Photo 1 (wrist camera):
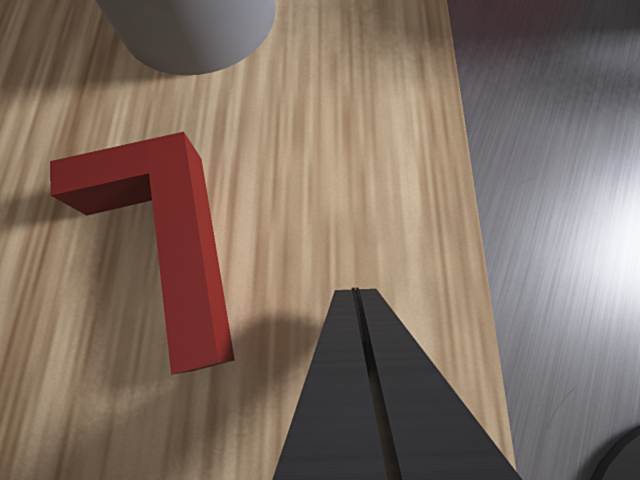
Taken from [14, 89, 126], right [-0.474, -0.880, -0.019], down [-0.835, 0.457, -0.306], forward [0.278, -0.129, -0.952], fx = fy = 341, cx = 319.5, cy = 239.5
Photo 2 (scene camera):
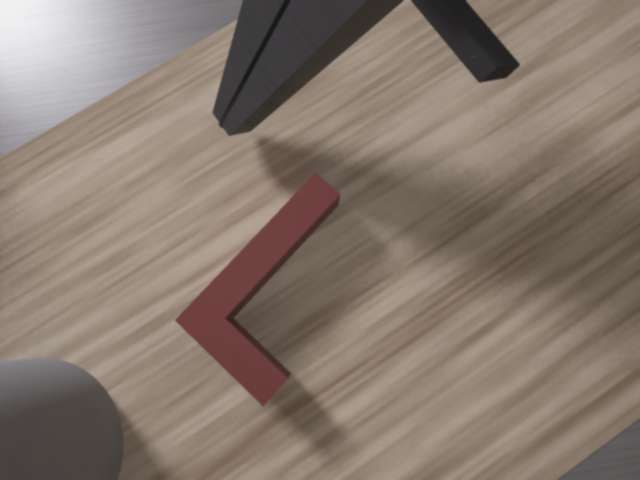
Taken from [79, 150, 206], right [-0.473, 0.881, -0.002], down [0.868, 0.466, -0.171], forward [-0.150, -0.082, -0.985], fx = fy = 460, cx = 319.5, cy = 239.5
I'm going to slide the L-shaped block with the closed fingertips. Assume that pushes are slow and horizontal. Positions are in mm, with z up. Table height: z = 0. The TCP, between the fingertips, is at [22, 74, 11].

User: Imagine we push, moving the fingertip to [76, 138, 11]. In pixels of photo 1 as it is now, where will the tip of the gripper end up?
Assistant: [121, 257]

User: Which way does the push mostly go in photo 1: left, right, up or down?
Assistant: left

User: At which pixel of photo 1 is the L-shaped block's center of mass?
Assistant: [166, 226]

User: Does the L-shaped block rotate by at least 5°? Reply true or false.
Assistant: true
